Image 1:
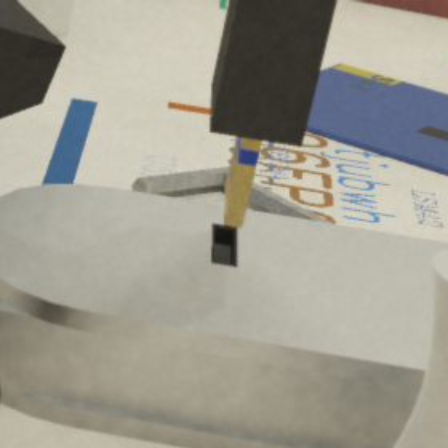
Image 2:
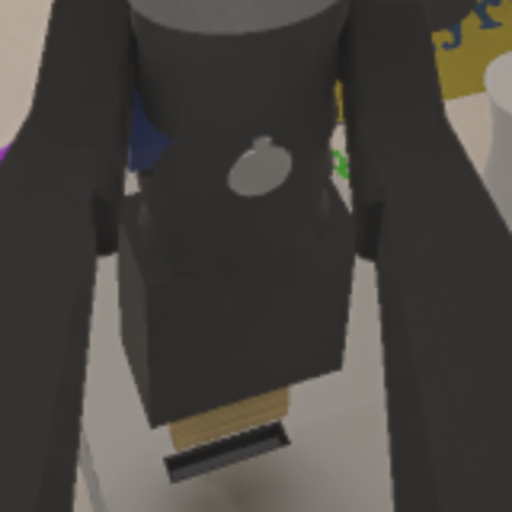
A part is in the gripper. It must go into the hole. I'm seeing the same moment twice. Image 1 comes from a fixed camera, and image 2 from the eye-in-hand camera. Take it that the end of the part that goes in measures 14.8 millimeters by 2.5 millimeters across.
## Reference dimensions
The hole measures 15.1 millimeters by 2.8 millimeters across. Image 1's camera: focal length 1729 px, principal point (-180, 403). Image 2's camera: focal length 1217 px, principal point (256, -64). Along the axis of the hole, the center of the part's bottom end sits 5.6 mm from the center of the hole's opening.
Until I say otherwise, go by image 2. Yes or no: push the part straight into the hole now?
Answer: Yes. It's lined up and straight, so slide it straight in.
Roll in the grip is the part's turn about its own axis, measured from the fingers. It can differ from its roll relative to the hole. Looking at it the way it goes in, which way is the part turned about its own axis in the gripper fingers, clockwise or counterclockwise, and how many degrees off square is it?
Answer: 20° counterclockwise
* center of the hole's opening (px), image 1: (224, 244)
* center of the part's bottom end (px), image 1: (232, 209)
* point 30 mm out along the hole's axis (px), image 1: (269, 42)
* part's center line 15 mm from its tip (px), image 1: (255, 109)
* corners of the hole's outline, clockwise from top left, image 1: (215, 224), (234, 227), (234, 265), (214, 262)
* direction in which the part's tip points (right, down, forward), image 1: [-0.10, 0.88, 0.47]
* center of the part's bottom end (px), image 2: (228, 425)
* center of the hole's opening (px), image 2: (227, 451)
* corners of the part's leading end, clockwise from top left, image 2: (171, 434), (278, 400), (285, 416), (177, 451)
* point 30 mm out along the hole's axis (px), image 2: (231, 301)
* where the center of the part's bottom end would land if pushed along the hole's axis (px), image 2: (228, 450)
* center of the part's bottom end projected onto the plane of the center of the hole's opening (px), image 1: (224, 245)
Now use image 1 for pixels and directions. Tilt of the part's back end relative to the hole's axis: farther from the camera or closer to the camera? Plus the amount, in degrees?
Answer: 0°
